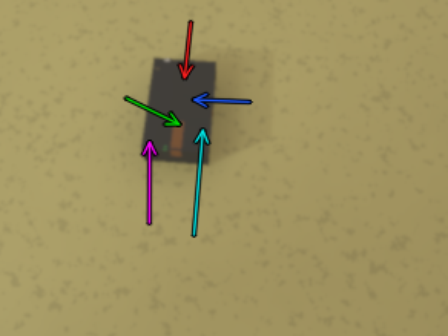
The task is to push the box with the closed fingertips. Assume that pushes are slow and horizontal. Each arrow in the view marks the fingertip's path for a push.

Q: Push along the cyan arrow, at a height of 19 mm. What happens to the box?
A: It slides, and turns counterclockwise by about 5° (seen from above).

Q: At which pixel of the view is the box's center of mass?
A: (180, 110)

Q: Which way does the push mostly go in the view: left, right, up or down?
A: up

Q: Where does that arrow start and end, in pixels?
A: From (193, 235) to (202, 130)
